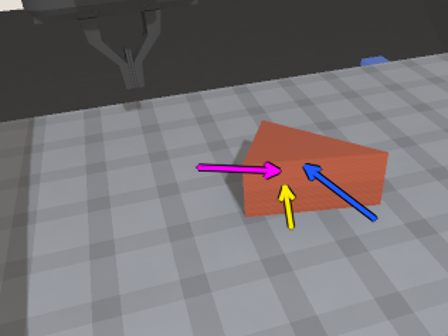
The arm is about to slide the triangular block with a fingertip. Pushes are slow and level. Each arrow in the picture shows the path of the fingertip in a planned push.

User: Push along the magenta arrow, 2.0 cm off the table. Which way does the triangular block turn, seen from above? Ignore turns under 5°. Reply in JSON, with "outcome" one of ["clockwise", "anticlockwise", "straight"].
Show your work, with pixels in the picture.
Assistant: The push goes from (199, 167) to (277, 170).
In the picture, it goes mostly right.
The center of mass is at (296, 171).
The push's line passes through the center of mass.
Pushing right, through the center of mass, slides it with almost no turn.
Answer: {"outcome": "straight"}
